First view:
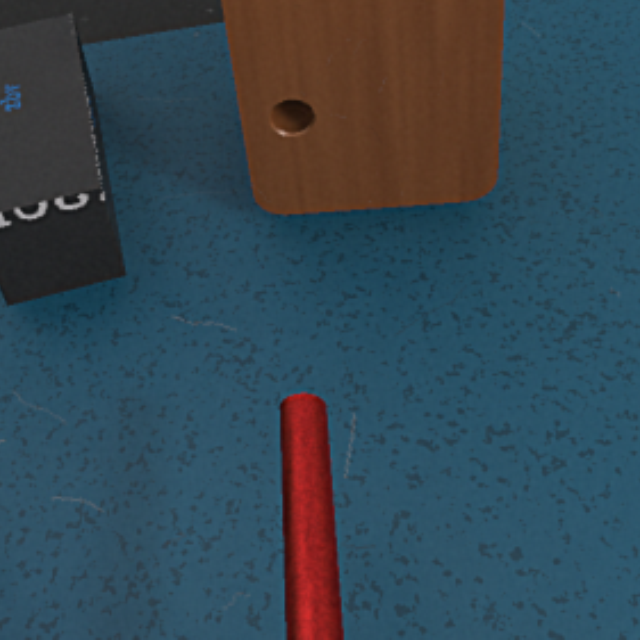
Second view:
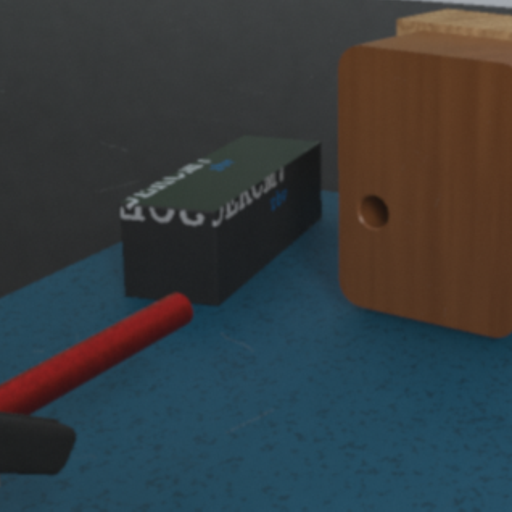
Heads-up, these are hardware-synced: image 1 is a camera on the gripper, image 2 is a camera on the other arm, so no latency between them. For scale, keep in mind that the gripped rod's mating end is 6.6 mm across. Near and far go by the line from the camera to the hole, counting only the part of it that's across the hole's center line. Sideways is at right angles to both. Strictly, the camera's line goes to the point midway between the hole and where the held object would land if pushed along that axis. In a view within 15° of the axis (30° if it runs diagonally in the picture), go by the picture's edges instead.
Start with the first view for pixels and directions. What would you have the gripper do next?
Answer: It's lined up and straight, so slide it straight in.
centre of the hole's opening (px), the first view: [291, 118]
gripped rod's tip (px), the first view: [303, 407]
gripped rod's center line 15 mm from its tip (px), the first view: [308, 511]
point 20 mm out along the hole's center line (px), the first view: [294, 183]
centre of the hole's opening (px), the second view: [373, 212]
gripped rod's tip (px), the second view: [179, 309]
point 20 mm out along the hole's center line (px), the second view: [325, 236]
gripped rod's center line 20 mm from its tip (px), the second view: [97, 354]
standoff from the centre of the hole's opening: 68 mm
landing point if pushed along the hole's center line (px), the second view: [374, 212]
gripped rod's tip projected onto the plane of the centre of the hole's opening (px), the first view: [293, 117]
